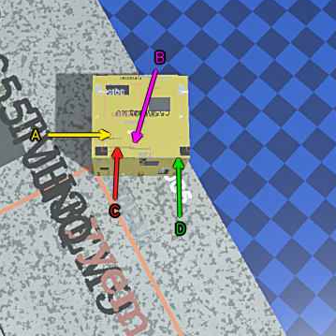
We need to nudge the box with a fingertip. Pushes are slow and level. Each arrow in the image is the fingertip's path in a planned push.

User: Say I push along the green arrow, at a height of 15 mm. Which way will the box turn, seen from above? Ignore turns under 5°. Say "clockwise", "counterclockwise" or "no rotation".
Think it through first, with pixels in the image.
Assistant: The push goes from (179, 216) to (178, 159).
In the image, it goes mostly up.
The center of mass is at (138, 128). Projected to the push's height, it's at (138, 133).
The push's line passes right of the center of mass.
Pushing up, right of the center of mass, turns it counterclockwise.
Answer: counterclockwise
